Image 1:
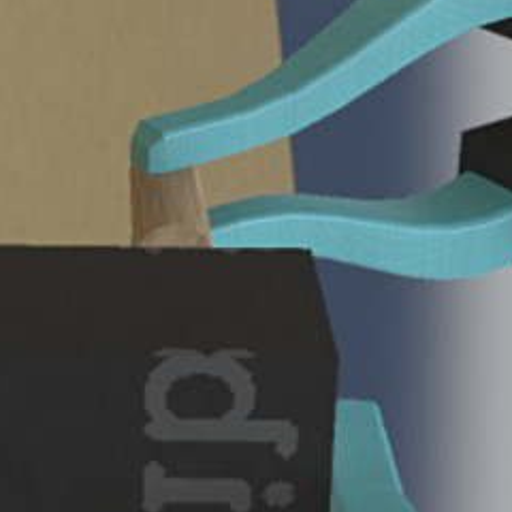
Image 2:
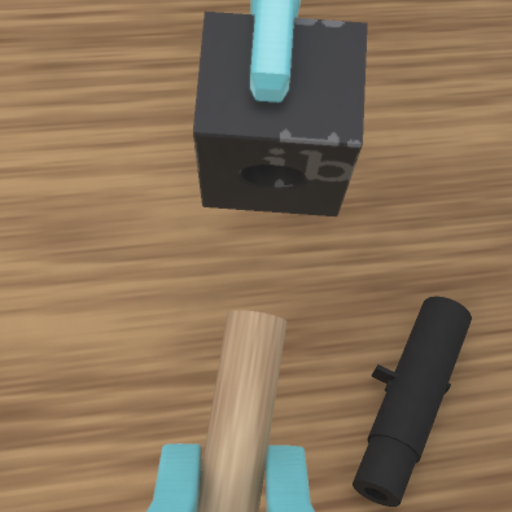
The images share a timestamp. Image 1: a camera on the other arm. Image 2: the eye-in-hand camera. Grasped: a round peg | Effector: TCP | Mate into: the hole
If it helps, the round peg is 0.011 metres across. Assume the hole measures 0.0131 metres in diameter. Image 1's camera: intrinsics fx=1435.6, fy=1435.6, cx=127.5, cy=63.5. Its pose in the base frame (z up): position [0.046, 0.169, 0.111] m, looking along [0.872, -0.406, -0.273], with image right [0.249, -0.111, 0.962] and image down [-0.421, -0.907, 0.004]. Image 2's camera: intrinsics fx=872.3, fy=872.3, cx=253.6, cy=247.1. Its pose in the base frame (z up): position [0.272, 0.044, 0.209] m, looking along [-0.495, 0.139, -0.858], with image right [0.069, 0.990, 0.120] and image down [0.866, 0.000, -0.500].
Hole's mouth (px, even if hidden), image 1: [139, 366]
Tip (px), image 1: [174, 263]
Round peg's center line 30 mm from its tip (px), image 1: [165, 193]
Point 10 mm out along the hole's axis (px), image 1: [139, 324]
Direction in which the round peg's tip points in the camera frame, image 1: [0.01, 0.23, -0.97]
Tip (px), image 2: [257, 317]
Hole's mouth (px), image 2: [272, 178]
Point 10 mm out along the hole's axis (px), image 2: [269, 226]
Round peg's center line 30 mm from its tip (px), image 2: [230, 484]
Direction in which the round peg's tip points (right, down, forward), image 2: [0.16, -0.96, 0.25]
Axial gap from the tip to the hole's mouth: 29 mm
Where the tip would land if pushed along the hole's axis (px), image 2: [267, 169]
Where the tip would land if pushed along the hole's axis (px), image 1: [179, 375]
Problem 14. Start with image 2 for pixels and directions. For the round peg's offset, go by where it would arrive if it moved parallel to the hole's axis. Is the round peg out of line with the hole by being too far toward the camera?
Yes
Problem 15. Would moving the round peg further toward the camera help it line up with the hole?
No
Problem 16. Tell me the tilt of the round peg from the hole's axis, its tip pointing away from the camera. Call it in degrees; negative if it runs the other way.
-1
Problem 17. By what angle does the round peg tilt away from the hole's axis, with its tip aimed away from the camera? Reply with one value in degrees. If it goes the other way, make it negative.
-1
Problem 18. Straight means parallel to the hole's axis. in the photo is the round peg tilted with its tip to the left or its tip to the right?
right
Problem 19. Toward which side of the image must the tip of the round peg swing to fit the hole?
Left
